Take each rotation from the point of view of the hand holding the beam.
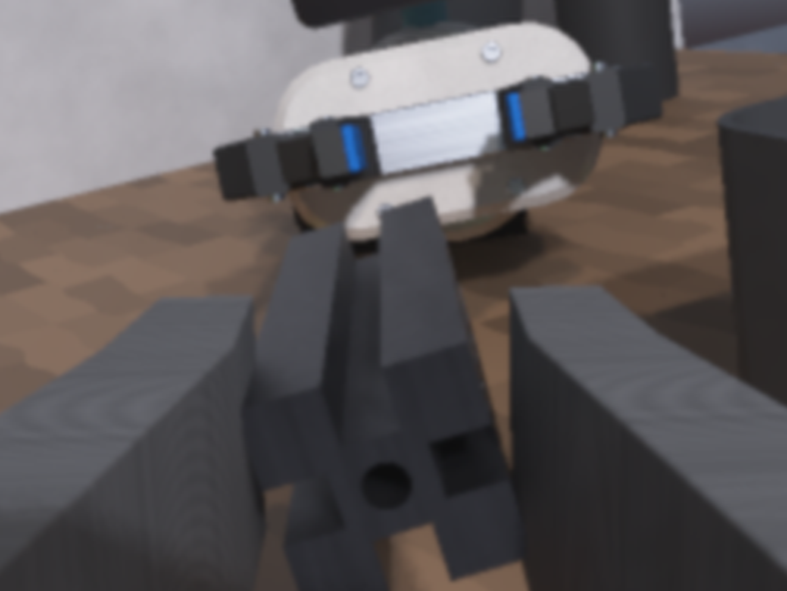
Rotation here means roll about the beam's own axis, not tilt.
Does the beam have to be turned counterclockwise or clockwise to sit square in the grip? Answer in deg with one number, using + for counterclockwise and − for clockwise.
-15
